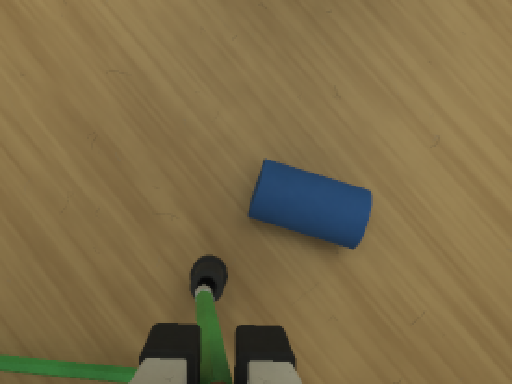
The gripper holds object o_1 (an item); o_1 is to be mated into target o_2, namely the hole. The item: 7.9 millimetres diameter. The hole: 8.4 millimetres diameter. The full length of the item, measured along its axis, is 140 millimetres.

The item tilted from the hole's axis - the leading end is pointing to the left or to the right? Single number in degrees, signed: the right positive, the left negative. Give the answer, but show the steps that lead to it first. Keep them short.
Leading end at (203,294)
50 mm back along its center line: (207,318)
If it were straight, that would be at (197,323)
The difference has a component of 9.8 px to the right
At about 2.99 px/mm, that's 9.8 / 2.99 = 3.3 mm
Its back end leans asin(3.3 / 50) = 4° that way, so its leading end points to the left
Answer: -4
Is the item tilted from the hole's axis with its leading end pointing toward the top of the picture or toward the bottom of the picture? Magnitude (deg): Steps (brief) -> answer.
Leading end at (203,294)
50 mm back along its center line: (207,318)
If it were straight, that would be at (197,323)
The difference has a component of 5.0 px toward the top of the picture
At about 3.08 px/mm, that's 5.0 / 3.08 = 1.6 mm
Its back end leans asin(1.6 / 50) = 2° that way, so its leading end points toward the bottom of the picture
Answer: 2° down
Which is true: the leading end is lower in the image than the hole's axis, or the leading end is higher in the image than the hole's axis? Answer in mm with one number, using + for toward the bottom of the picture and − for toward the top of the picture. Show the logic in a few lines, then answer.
Leading end at (203,294), hole at (206,286)
Gap along the axis ≈ 10.3 mm
Pushed straight in, it lands at (204,289)
Its miss has a component of 2.6 px toward the bottom of the picture
Scale that way ≈ 2.29 px/mm
Offset = 2.6 / 2.29 = 1.1 mm
Answer: +1.1
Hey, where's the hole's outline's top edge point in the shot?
(206,277)
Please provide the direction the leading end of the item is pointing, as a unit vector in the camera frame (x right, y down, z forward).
[-0.05, 0.13, 0.99]
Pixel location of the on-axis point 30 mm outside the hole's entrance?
(203,300)
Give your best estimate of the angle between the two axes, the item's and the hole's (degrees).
4
